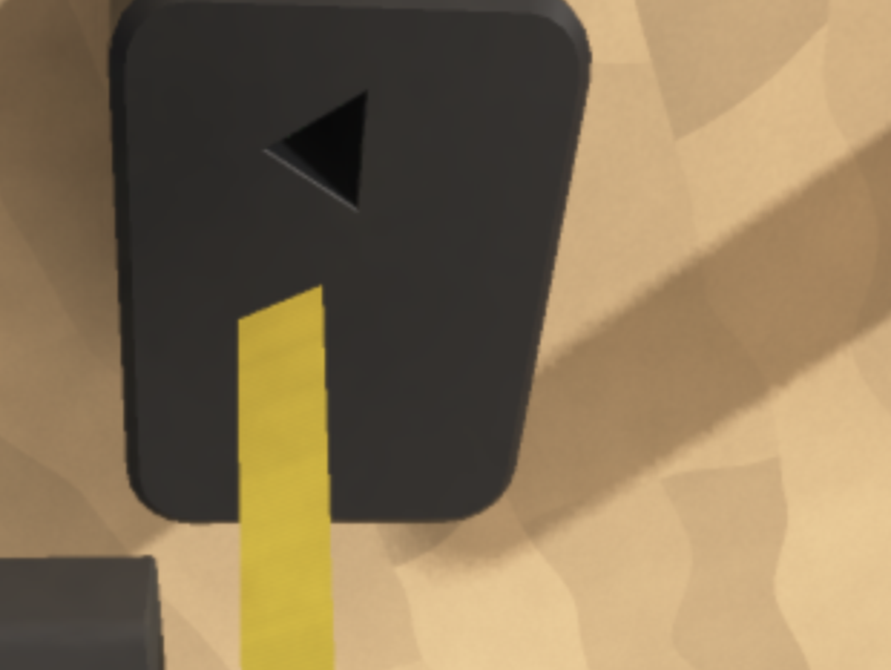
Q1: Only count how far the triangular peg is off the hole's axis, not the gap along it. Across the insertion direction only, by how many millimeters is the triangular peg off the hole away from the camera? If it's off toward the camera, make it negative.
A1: +6 mm

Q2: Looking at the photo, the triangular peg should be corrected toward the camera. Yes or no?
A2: Yes

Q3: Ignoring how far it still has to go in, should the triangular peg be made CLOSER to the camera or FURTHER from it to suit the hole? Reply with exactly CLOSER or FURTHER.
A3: CLOSER

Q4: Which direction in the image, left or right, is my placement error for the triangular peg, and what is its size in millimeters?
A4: Left, 7 mm

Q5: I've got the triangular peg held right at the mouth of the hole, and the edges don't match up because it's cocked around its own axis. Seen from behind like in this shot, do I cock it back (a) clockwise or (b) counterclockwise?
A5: a

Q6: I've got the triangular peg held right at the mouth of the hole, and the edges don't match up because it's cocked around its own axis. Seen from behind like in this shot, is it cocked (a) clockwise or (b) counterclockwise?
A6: b

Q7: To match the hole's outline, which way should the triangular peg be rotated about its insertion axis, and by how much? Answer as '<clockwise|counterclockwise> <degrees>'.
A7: clockwise 3

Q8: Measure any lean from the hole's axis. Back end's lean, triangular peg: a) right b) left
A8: b

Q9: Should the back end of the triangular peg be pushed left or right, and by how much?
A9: Right, 9°

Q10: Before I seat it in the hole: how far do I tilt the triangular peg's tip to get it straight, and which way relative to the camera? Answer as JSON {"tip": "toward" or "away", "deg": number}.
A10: {"tip": "away", "deg": 22}

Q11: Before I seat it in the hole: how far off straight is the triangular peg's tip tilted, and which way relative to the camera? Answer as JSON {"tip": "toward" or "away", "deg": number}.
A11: {"tip": "toward", "deg": 22}

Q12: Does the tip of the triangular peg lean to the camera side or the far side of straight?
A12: It leans to the camera side, by 22°.
